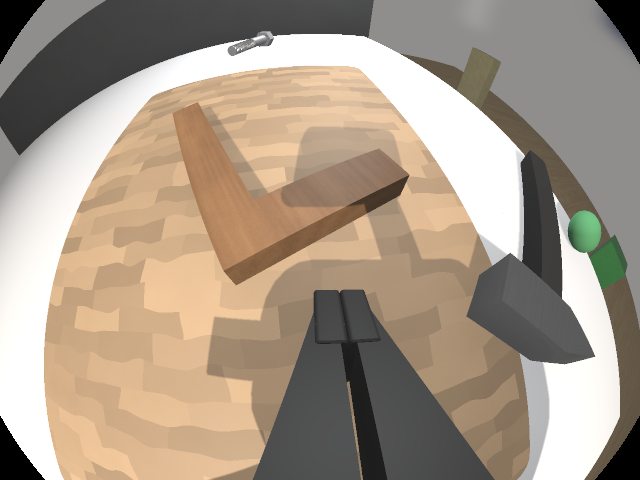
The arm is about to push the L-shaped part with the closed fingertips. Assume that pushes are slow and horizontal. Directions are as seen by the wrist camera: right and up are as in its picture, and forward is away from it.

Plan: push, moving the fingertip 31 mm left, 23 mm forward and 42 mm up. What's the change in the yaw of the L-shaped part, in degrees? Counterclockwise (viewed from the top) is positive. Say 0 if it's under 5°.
0

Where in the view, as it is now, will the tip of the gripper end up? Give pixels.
[265, 206]

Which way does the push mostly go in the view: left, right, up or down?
up

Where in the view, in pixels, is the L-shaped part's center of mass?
[238, 167]

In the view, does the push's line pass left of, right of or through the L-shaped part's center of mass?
Through it
